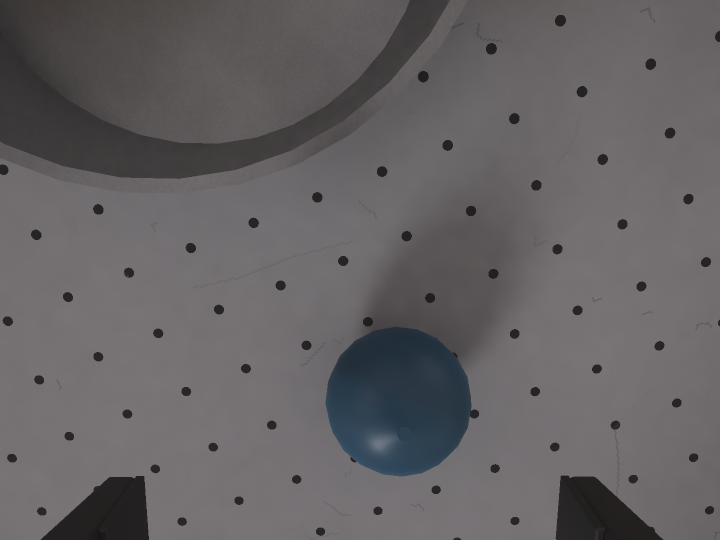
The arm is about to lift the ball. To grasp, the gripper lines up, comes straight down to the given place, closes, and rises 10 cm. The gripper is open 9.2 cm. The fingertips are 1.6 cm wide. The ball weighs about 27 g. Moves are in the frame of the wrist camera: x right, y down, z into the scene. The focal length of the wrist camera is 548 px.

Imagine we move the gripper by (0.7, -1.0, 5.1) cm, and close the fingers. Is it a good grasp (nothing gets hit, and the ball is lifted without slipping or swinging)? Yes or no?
Yes
